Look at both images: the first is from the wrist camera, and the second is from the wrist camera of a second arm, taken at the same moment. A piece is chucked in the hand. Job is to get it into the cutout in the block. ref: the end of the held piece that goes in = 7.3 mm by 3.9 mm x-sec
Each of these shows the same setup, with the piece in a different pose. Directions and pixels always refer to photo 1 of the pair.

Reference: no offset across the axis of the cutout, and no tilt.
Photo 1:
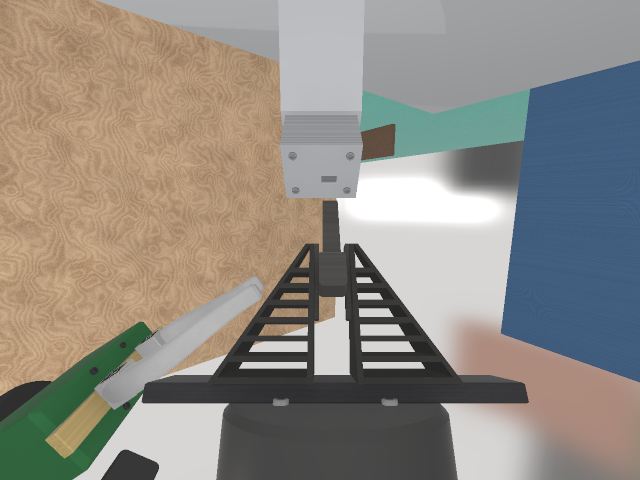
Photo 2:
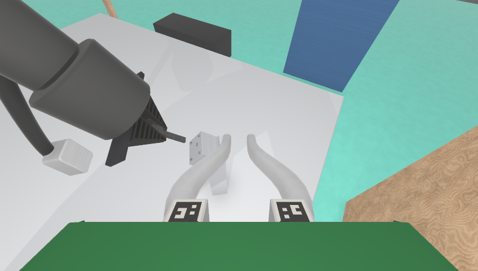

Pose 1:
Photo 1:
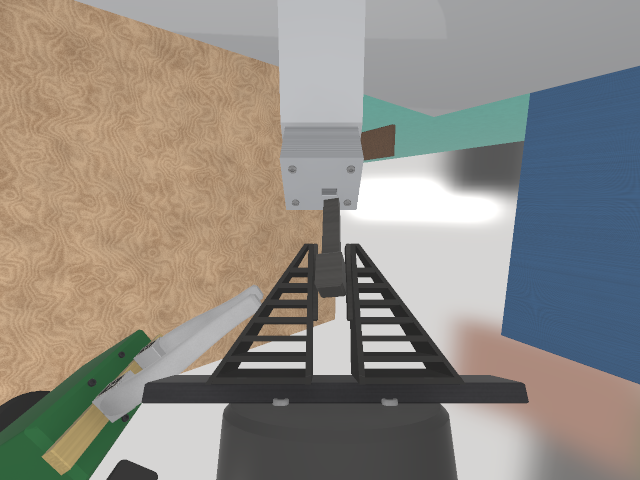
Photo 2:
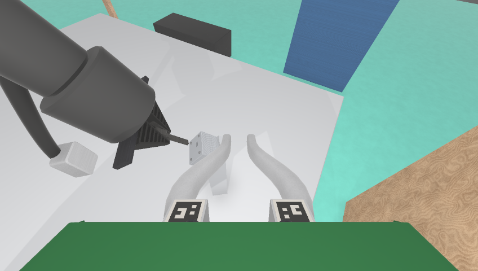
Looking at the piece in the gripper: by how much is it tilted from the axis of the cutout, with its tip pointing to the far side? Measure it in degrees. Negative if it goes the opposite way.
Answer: -2

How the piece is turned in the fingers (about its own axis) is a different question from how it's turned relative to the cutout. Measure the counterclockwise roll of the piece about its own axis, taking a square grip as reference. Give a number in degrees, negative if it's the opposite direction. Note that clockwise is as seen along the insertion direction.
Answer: 13

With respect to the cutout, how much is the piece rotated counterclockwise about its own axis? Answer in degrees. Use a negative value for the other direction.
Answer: 13
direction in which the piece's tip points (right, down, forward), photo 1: [0.03, -0.79, 0.61]

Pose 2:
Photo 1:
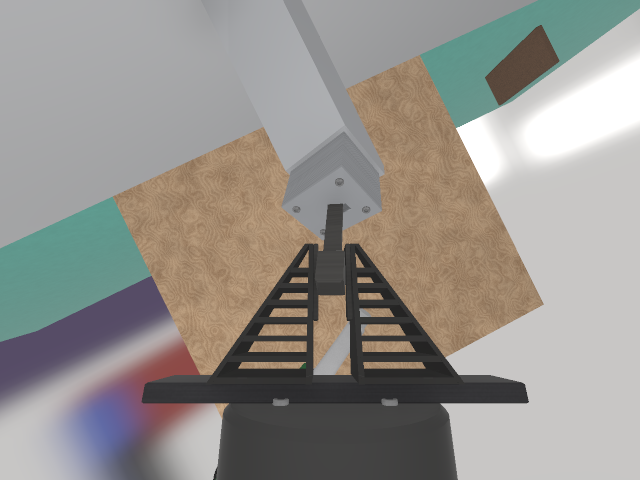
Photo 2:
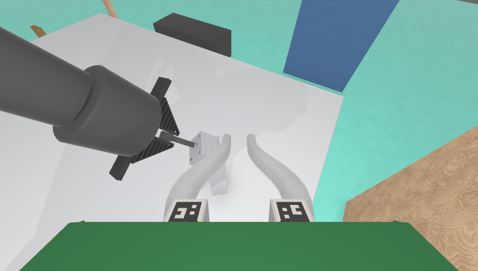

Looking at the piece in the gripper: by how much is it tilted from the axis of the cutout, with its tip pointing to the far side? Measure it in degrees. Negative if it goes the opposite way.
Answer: 5

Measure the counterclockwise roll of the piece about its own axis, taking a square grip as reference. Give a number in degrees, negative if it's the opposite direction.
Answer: 7

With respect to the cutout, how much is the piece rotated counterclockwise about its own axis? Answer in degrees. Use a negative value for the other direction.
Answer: -34
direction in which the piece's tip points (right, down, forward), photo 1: [0.08, -0.71, 0.70]

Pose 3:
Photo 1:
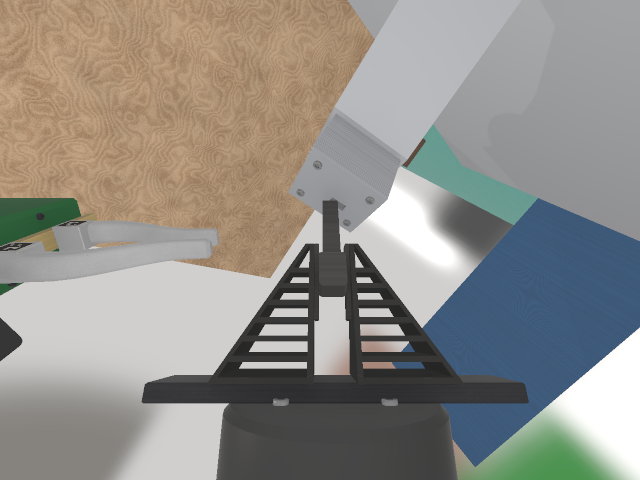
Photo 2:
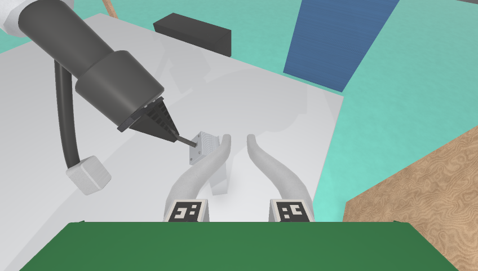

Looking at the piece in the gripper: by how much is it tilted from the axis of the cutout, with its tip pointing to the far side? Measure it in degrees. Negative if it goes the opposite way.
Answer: 9

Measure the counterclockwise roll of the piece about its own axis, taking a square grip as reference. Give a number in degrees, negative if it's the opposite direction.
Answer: 0

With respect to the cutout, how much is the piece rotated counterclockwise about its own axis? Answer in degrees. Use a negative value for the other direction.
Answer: 27
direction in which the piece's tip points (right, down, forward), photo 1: [0.00, -0.77, 0.64]

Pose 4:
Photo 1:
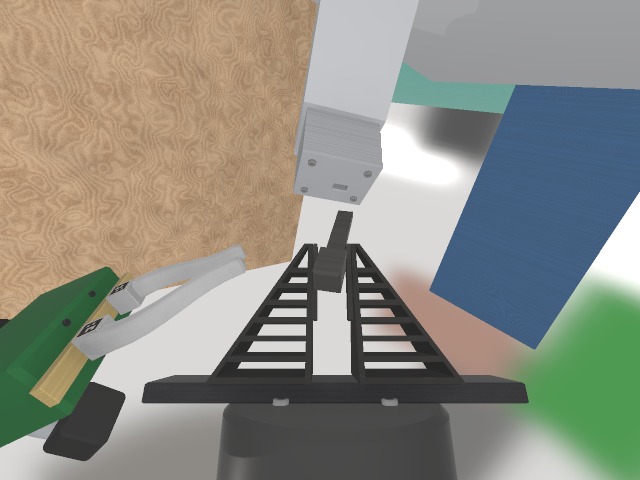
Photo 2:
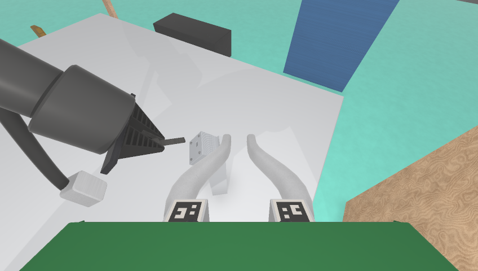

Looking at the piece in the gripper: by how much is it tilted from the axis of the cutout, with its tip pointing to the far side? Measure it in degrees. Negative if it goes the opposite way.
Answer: 26

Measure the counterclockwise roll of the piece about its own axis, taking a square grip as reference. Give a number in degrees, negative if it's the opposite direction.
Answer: 2

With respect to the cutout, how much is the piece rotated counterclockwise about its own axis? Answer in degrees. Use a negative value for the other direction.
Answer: 18
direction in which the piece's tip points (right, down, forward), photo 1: [0.22, -0.60, 0.77]

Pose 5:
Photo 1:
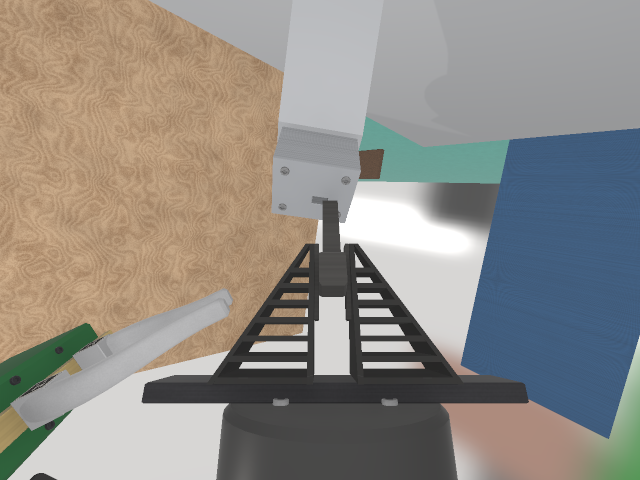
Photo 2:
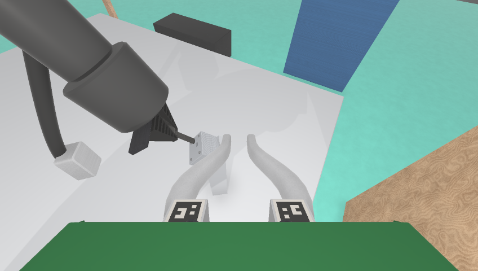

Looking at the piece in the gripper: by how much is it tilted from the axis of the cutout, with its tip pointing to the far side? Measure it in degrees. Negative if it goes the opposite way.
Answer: -3

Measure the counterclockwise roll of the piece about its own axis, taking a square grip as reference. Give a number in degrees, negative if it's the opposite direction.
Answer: 0

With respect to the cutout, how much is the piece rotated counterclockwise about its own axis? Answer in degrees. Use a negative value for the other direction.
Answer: 9
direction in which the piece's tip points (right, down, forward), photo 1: [0.00, -0.77, 0.64]
